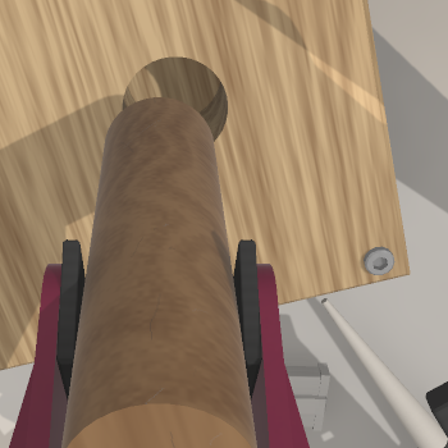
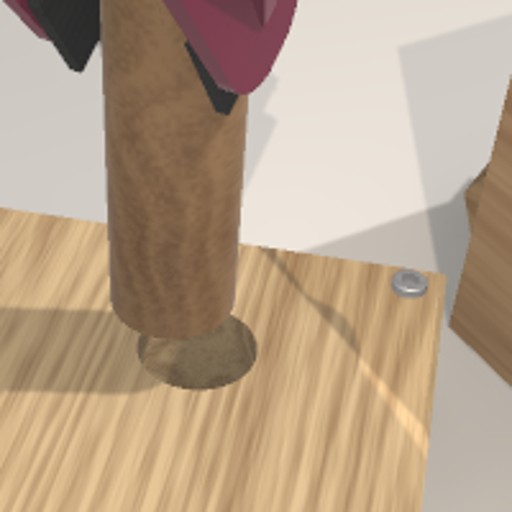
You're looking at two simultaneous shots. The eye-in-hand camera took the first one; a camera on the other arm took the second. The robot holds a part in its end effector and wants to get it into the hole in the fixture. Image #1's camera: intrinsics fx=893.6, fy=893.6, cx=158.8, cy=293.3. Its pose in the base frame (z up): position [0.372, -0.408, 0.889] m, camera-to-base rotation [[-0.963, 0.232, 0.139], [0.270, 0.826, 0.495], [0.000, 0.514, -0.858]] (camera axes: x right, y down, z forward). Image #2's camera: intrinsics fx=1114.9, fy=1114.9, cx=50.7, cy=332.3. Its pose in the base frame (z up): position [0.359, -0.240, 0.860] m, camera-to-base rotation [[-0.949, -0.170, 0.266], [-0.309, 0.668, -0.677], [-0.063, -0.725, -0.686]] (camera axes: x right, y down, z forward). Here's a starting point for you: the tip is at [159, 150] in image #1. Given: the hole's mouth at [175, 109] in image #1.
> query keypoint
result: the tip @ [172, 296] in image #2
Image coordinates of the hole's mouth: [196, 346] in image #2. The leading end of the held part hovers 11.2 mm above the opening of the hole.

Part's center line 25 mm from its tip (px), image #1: [159, 219]
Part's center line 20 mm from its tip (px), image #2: [174, 181]
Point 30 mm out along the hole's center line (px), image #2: [203, 183]
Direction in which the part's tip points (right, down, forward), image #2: [0.06, 0.72, 0.69]
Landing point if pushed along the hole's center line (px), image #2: [171, 352]
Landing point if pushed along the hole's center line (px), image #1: [159, 125]

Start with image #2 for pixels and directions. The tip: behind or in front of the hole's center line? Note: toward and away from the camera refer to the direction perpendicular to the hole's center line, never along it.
In front

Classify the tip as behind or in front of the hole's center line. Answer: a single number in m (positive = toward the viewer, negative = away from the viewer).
0.0014

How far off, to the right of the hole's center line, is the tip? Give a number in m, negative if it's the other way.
-0.0038

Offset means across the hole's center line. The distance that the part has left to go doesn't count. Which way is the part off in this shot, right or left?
It's off to the left.
